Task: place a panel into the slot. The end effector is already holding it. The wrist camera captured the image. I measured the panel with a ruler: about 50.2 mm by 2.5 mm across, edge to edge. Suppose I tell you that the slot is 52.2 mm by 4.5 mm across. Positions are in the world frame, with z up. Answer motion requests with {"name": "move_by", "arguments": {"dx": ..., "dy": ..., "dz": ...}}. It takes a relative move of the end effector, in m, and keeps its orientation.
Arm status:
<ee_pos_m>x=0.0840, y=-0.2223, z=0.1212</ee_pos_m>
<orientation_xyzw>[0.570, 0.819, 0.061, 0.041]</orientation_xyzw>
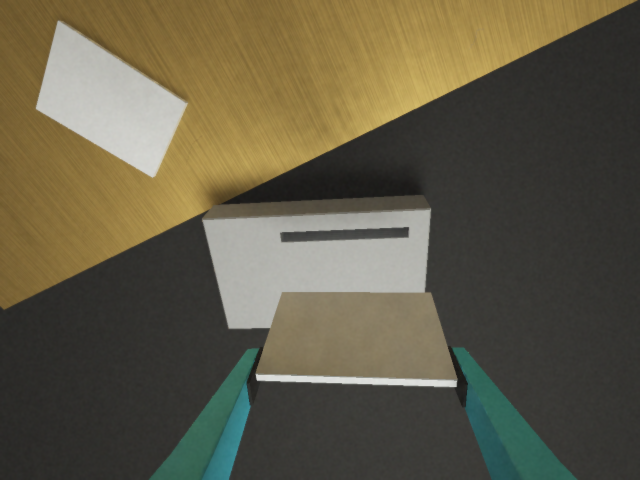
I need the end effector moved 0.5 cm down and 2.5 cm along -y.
{"name": "move_by", "arguments": {"dx": 0.0000, "dy": -0.0250, "dz": -0.0050}}
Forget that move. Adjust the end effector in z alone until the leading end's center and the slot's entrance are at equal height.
{"name": "move_by", "arguments": {"dx": 0.0000, "dy": 0.0000, "dz": -0.0304}}
